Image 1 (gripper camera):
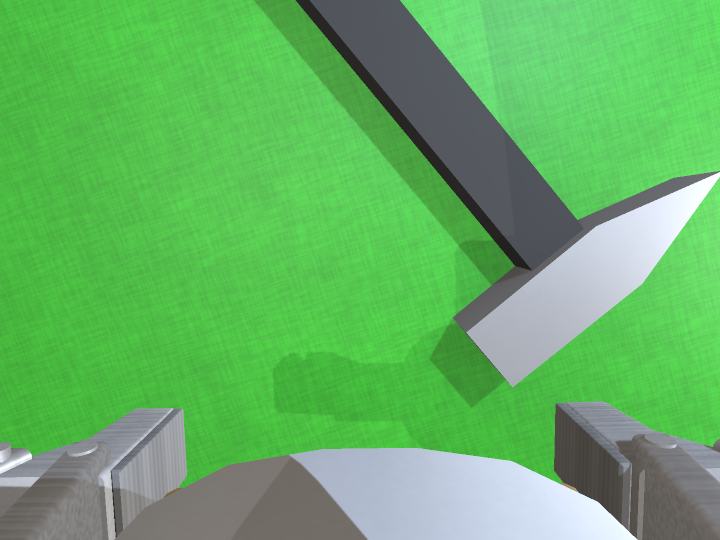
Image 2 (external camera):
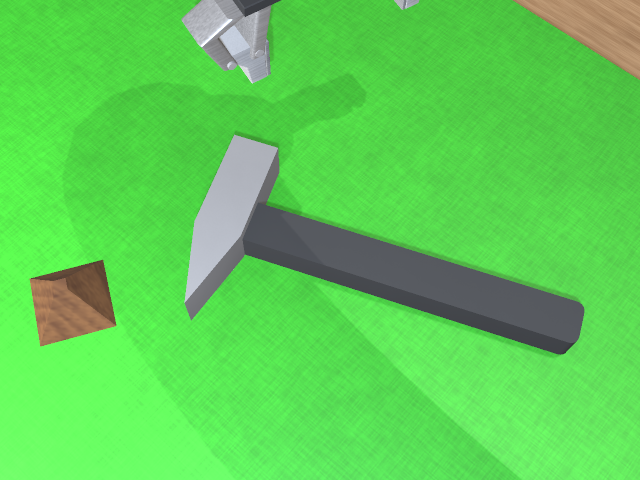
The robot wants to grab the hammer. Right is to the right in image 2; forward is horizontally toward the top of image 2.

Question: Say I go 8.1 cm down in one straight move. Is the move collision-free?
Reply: No
